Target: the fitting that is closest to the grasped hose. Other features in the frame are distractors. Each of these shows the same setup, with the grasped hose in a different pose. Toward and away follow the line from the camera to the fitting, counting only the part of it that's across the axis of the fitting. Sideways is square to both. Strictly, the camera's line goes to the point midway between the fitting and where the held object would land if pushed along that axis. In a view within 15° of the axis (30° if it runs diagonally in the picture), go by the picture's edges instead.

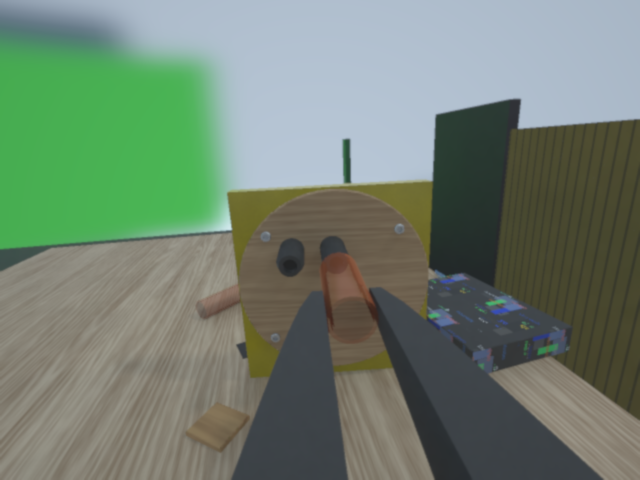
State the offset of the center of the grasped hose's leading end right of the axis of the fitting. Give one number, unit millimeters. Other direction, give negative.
0.0

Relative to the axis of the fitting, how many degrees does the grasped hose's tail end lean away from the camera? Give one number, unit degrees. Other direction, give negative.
0

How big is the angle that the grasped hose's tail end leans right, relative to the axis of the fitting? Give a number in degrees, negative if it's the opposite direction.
0

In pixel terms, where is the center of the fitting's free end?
(336, 263)

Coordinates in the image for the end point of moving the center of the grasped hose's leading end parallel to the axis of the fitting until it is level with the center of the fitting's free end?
(336, 263)

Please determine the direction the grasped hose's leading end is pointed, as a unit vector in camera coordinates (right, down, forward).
[-0.04, -0.27, 0.96]

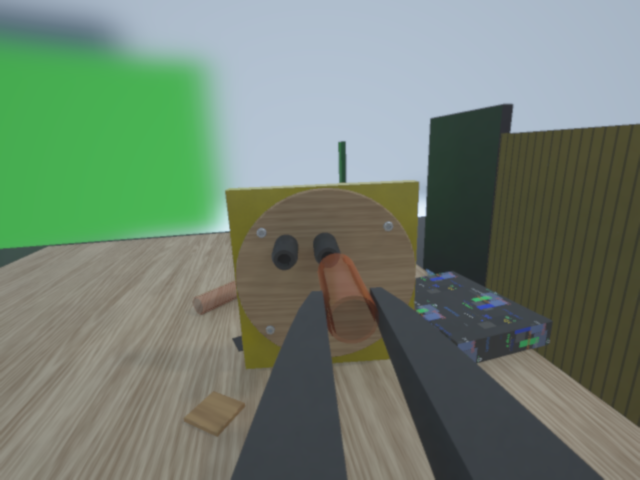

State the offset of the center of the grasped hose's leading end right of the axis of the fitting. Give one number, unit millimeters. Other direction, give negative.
2.5

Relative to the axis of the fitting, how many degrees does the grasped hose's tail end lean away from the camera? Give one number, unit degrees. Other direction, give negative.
0

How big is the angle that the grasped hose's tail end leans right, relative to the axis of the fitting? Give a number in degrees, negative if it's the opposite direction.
1

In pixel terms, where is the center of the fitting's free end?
(328, 257)

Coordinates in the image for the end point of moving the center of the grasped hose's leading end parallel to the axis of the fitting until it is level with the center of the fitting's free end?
(332, 257)

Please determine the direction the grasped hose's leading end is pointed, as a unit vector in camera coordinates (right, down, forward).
[-0.07, -0.26, 0.96]

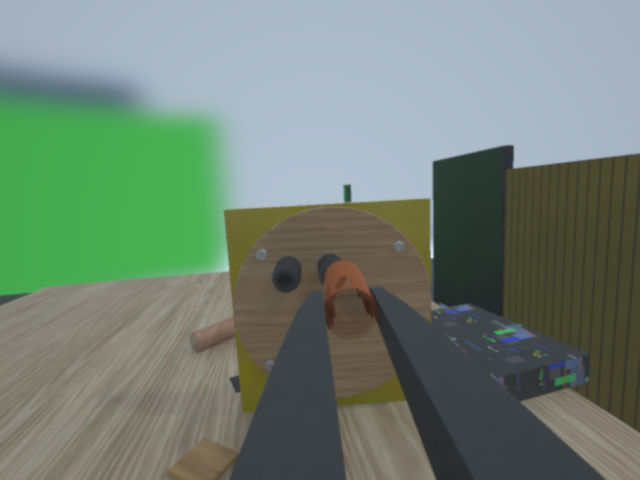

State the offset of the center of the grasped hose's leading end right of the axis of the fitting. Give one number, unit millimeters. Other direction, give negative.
4.5

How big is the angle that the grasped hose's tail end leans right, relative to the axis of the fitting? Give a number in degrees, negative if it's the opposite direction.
-3

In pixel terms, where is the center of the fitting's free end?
(334, 278)

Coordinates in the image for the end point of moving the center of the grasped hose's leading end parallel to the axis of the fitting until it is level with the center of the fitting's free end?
(342, 277)

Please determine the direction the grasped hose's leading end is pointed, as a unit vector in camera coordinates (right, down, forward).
[0.02, -0.13, 0.99]

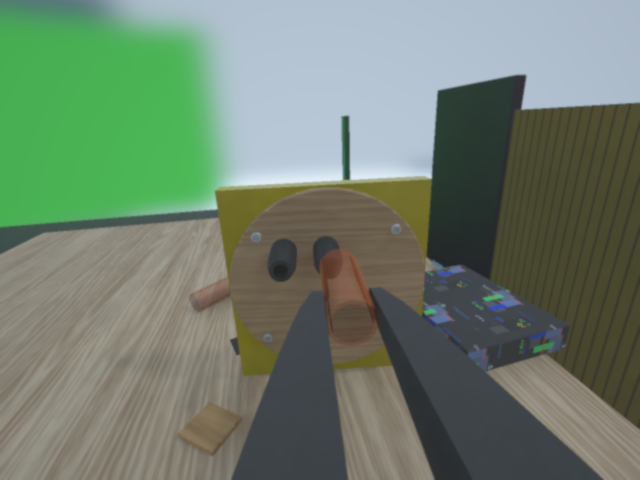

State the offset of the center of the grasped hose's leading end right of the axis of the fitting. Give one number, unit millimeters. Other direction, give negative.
4.9

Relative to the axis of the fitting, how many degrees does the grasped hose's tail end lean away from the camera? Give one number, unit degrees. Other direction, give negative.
0

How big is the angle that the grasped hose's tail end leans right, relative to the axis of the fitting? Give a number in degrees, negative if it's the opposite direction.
0

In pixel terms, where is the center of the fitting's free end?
(329, 268)

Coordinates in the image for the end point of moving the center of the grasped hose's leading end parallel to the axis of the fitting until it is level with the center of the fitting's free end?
(337, 264)

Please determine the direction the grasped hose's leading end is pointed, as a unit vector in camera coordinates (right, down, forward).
[-0.04, -0.33, 0.94]

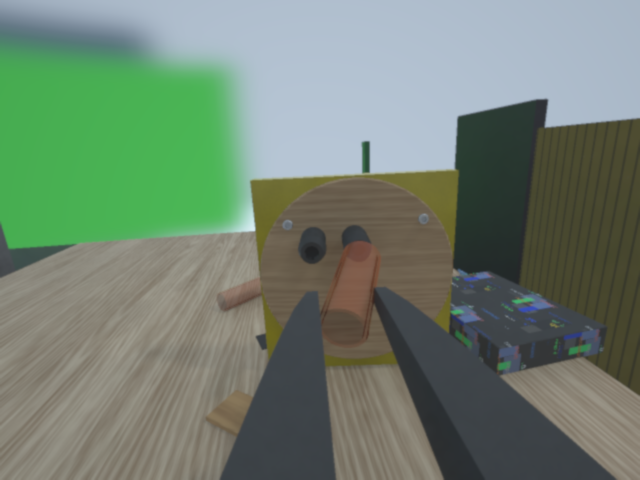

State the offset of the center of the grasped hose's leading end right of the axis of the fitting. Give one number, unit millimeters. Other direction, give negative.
0.0

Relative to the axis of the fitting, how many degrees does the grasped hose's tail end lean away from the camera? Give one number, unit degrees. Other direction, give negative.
9

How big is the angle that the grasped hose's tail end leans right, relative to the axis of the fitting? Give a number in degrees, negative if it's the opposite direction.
-18

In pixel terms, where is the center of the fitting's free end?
(359, 251)

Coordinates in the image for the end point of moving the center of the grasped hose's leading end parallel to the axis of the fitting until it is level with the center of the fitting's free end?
(359, 251)

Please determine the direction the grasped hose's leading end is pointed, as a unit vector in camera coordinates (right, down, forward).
[0.25, -0.48, 0.84]

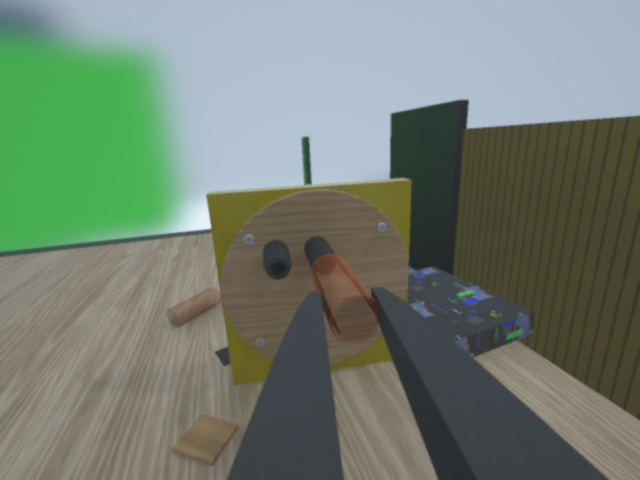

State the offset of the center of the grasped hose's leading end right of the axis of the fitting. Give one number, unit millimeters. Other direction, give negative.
-0.1

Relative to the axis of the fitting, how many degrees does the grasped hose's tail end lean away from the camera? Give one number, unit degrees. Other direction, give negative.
-1

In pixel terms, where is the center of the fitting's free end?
(325, 264)

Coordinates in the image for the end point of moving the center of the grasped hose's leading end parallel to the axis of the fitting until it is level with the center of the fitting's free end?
(325, 264)

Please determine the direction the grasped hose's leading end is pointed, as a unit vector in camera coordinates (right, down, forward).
[-0.17, -0.26, 0.95]
